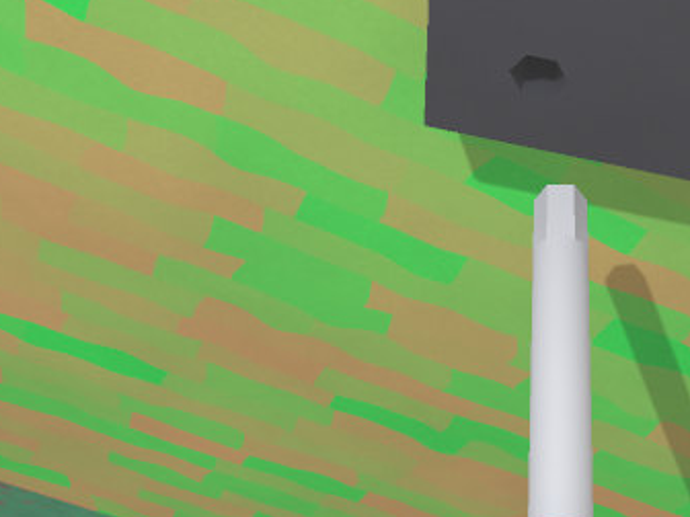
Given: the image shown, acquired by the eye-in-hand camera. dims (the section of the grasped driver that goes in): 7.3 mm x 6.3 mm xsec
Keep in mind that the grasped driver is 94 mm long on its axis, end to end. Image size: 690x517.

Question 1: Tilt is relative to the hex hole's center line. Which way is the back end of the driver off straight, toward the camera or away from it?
Toward the camera, by 4°.
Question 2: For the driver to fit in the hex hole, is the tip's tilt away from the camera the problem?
Yes
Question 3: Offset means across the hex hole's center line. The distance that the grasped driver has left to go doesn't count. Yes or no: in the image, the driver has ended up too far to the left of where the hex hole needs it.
No
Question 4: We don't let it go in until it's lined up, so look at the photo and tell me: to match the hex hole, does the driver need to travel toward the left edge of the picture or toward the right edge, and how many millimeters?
Toward the left edge, 6.4 mm
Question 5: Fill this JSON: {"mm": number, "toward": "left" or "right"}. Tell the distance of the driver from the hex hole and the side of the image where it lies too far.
{"mm": 6.4, "toward": "right"}
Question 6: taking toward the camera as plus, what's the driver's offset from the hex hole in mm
-14.7 mm
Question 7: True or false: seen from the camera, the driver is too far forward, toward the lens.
False
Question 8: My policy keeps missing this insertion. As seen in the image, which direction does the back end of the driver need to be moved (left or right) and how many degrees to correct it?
Left, 9 degrees
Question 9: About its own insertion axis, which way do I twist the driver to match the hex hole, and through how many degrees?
Clockwise, through 7 degrees.
